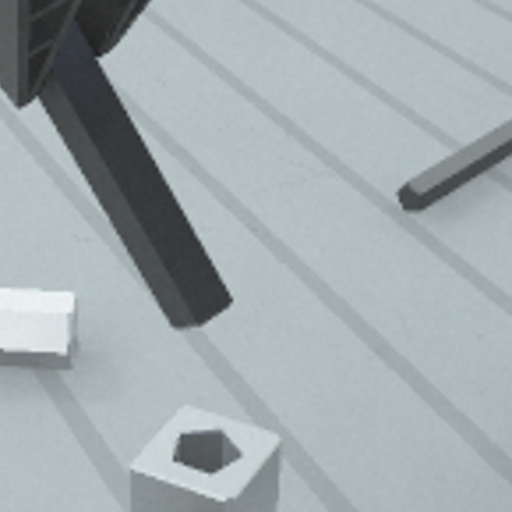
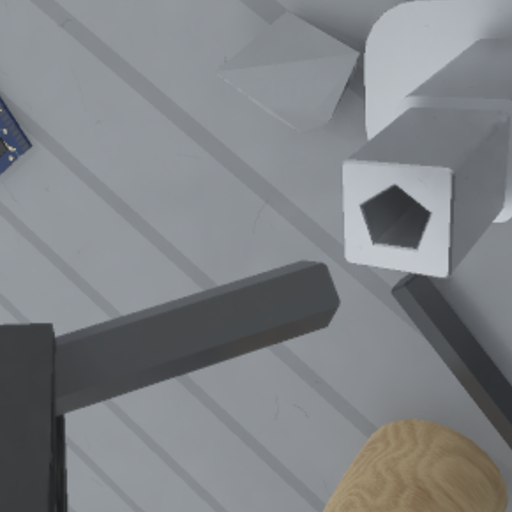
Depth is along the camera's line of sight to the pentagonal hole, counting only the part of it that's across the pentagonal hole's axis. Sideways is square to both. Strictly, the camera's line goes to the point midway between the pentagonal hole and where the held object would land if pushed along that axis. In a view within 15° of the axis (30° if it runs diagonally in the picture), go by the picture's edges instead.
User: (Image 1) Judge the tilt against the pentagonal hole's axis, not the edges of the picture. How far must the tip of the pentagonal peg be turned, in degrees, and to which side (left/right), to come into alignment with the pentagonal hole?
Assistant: 30 degrees, left

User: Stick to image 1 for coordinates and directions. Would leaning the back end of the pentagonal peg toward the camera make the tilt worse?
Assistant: No
